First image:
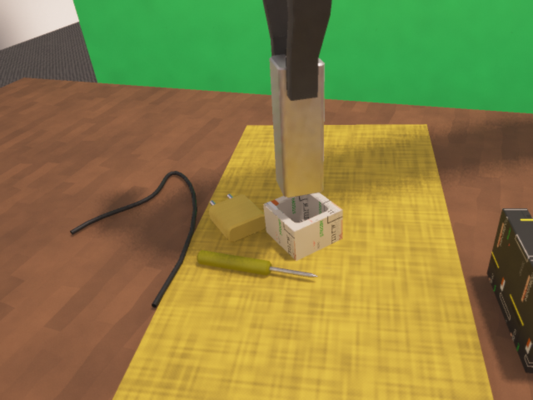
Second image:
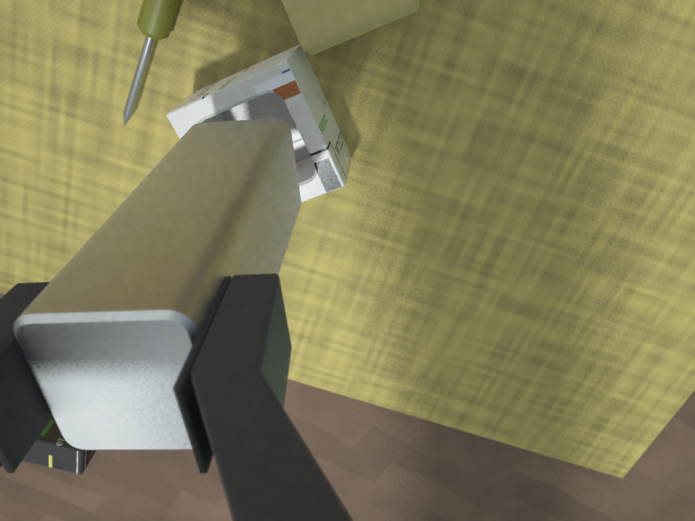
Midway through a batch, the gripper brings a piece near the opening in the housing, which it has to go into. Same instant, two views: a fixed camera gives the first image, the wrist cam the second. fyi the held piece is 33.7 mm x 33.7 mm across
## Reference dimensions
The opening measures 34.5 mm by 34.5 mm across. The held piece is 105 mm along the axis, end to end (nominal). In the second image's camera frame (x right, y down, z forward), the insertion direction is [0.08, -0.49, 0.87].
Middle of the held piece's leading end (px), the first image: (299, 185)
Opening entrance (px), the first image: (302, 206)
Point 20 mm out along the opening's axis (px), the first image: (301, 187)
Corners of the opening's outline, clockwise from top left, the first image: (274, 204), (307, 191), (330, 208), (296, 223)
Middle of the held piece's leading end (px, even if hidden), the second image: (247, 168)
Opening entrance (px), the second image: (256, 151)
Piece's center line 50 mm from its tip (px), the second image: (205, 242)
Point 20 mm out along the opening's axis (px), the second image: (244, 170)
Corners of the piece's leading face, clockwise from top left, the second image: (191, 126), (286, 119), (299, 208), (211, 212)
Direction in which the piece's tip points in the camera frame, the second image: [0.08, -0.52, 0.85]
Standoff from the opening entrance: 20.9 mm
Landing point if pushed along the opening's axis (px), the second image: (260, 148)
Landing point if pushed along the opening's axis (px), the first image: (300, 205)
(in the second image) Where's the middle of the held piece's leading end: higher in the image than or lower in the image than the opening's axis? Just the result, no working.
Higher
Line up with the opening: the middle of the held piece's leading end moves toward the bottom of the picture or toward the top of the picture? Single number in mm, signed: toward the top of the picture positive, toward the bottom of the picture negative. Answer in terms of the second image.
-1.2
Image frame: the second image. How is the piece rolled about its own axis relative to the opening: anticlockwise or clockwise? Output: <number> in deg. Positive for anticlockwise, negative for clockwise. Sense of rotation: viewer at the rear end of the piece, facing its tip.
-18
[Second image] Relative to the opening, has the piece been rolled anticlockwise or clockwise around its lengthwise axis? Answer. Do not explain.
Clockwise
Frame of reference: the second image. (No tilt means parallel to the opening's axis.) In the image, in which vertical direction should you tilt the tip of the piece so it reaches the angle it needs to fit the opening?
Down
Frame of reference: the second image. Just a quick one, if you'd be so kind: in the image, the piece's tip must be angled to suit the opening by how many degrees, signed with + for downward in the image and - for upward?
+2°
